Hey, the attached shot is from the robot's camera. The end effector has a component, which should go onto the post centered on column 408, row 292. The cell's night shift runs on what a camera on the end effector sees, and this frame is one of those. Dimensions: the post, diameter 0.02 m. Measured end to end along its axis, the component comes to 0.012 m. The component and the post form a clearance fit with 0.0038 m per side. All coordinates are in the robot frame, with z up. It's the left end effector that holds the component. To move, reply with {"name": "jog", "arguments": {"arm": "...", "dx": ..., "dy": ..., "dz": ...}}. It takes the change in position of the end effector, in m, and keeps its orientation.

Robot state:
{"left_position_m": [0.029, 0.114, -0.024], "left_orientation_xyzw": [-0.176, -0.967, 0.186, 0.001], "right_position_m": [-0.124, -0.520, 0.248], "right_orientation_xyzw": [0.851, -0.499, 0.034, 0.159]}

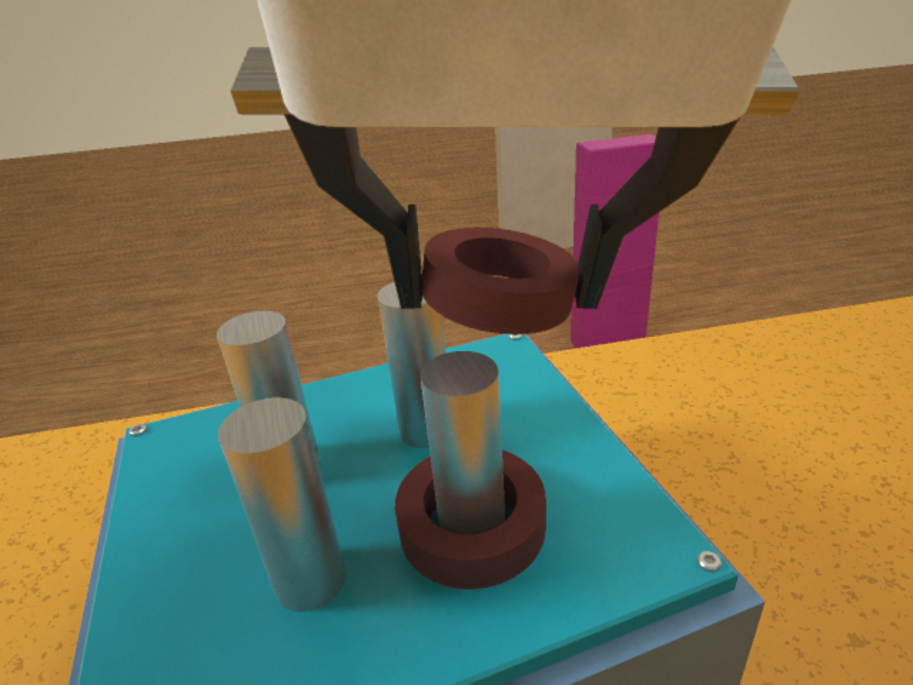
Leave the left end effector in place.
{"name": "jog", "arguments": {"arm": "left", "dx": 0.000, "dy": 0.000, "dz": 0.000}}
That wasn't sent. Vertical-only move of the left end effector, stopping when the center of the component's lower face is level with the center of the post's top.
{"name": "jog", "arguments": {"arm": "left", "dx": 0.000, "dy": 0.000, "dz": -0.005}}
